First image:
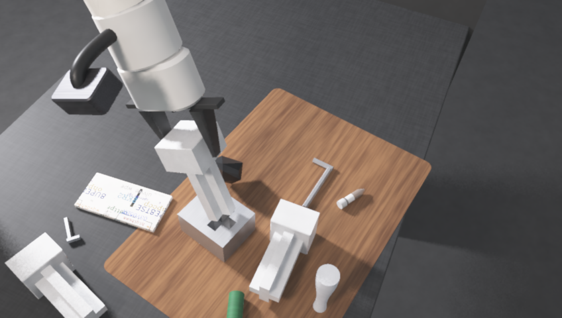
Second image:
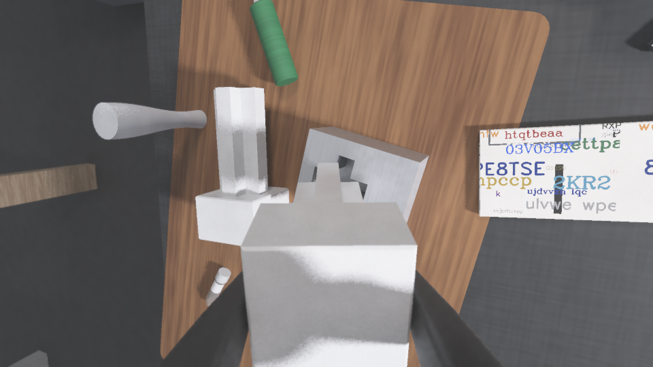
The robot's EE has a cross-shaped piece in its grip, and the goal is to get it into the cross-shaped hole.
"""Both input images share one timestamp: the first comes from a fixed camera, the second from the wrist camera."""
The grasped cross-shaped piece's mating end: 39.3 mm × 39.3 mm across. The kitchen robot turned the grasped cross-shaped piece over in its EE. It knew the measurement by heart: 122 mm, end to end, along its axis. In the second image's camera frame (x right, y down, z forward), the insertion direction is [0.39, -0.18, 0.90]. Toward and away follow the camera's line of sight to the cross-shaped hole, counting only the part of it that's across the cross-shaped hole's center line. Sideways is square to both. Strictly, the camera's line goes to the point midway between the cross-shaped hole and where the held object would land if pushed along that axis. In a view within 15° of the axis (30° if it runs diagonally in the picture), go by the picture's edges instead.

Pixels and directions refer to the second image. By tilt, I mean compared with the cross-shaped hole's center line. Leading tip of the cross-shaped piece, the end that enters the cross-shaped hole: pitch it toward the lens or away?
Toward the lens
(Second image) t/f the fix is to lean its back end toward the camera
false
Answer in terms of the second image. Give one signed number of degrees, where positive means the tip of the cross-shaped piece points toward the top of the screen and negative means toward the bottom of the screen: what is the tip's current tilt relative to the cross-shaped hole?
18
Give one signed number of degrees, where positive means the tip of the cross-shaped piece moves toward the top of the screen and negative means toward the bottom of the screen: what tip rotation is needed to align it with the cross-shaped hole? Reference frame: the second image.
-18
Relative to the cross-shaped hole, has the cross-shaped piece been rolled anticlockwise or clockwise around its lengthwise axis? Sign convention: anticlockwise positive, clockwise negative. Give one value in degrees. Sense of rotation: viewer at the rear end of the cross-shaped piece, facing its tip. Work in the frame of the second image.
13
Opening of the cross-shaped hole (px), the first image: (221, 217)
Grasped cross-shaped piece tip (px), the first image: (221, 210)
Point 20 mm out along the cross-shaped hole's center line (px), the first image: (220, 209)
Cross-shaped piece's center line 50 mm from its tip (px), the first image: (207, 180)
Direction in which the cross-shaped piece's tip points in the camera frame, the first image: [0.27, 0.78, 0.57]
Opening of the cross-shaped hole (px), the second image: (338, 184)
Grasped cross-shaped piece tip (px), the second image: (328, 191)
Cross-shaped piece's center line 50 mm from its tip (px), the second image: (328, 225)
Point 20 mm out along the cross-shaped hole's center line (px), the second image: (326, 190)
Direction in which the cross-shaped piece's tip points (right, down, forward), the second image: [0.00, -0.33, 0.94]
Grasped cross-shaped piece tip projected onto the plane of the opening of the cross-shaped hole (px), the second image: (337, 186)
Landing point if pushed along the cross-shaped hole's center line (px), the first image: (221, 216)
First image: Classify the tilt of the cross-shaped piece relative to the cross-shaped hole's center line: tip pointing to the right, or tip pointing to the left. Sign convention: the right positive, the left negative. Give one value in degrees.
14
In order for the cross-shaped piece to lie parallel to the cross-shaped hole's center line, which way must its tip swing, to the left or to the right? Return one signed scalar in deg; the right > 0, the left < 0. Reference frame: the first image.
-14
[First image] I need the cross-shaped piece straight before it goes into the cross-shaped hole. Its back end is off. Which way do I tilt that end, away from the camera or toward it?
Toward the camera.
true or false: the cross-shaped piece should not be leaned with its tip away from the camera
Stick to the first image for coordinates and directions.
false
